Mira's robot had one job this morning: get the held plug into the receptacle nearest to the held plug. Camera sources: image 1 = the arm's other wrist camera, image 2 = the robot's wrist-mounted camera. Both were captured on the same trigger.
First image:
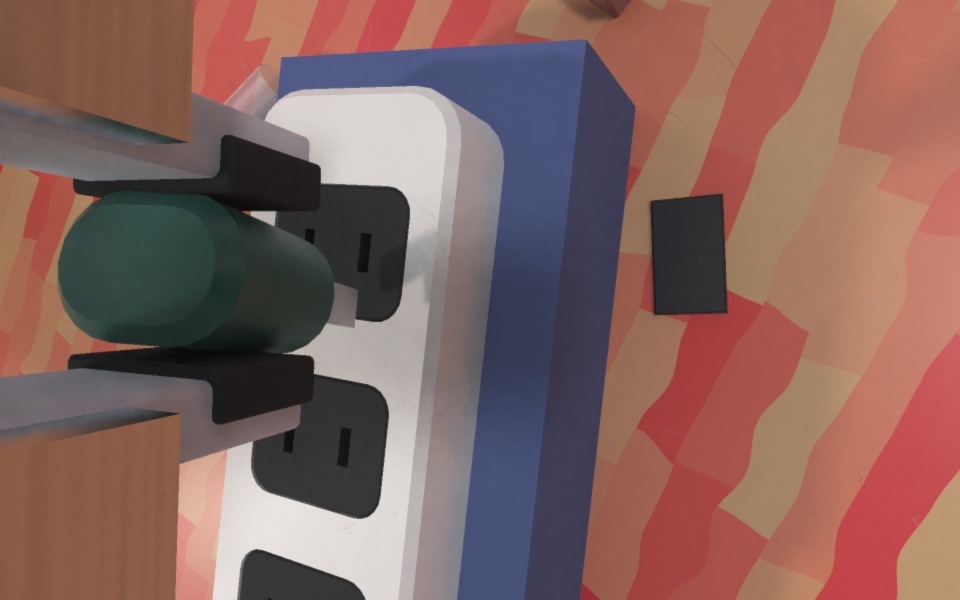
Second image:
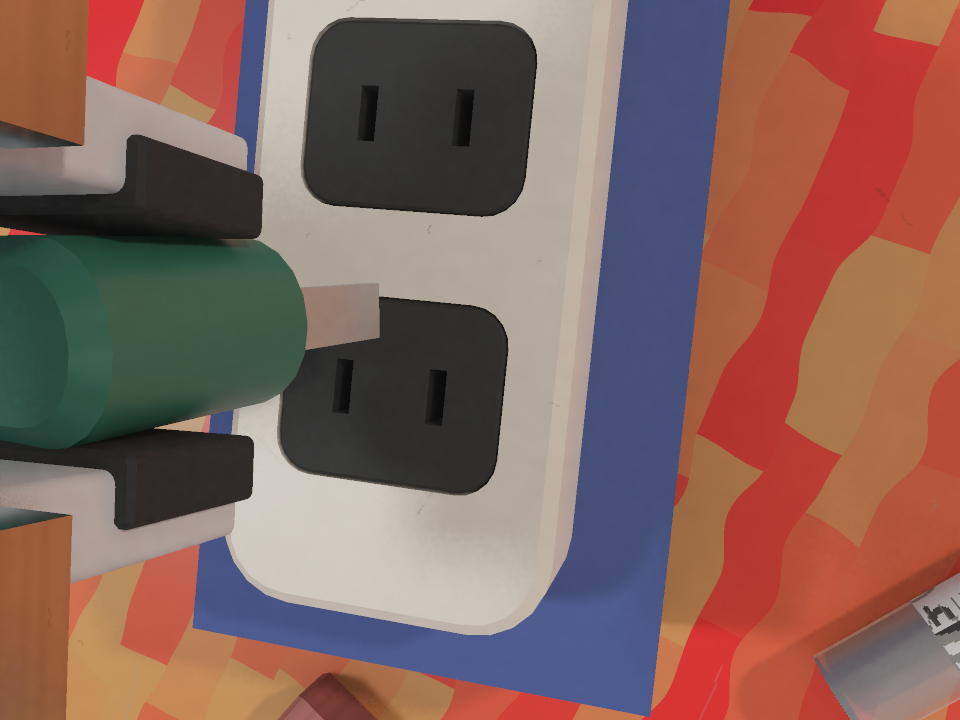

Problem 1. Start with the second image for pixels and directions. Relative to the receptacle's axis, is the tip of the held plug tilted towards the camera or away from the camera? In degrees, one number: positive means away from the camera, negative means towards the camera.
-14
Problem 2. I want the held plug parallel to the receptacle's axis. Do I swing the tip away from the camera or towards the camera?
away
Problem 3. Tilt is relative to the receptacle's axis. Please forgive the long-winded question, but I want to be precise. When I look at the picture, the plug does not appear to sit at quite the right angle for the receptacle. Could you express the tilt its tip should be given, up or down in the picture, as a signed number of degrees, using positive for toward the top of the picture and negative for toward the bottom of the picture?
-4°
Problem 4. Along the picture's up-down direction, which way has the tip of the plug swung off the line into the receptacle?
Upward
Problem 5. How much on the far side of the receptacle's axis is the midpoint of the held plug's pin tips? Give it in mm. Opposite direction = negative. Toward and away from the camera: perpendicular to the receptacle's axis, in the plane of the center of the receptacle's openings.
3.3
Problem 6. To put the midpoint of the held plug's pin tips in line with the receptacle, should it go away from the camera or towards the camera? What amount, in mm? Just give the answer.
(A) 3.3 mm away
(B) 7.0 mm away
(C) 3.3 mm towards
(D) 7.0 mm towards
C
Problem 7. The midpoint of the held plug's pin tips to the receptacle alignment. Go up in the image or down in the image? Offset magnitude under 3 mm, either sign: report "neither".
down
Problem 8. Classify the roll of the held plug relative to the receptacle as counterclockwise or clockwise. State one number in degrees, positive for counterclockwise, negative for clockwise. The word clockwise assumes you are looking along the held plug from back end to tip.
4
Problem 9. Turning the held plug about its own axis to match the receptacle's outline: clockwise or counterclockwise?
clockwise
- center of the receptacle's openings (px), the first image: (335, 250)
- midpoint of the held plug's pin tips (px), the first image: (317, 306)
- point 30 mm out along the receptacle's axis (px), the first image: (206, 230)
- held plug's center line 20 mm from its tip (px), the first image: (255, 292)
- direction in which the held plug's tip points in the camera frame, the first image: [0.19, 0.11, 0.98]
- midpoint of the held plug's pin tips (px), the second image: (330, 308)
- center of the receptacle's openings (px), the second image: (388, 391)
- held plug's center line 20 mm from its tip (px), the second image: (210, 321)
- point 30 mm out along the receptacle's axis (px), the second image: (287, 410)
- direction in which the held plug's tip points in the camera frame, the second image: [0.45, -0.11, 0.88]
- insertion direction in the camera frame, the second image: [0.23, -0.03, 0.97]
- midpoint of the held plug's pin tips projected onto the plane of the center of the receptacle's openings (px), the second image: (360, 310)
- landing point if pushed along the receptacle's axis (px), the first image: (352, 307)
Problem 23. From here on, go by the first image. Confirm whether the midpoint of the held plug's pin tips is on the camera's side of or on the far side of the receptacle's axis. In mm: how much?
4.7 mm to the camera's side
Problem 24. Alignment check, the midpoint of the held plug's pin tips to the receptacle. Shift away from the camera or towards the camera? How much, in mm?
4.7 mm away
